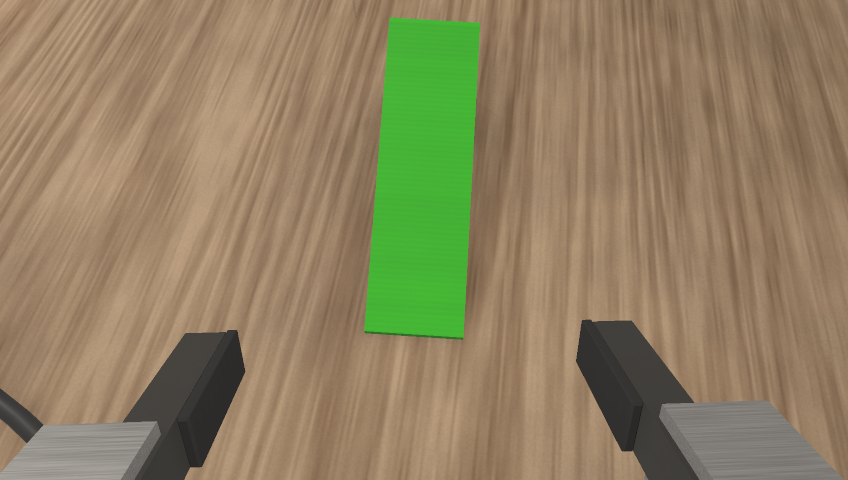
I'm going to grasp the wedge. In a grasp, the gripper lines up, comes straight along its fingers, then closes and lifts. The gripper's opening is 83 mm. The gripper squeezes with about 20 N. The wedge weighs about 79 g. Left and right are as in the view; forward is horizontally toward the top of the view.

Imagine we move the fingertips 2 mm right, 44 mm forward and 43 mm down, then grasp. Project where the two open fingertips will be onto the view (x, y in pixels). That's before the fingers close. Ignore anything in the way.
(306, 258) and (533, 252)

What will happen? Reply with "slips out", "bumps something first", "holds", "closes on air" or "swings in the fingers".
holds
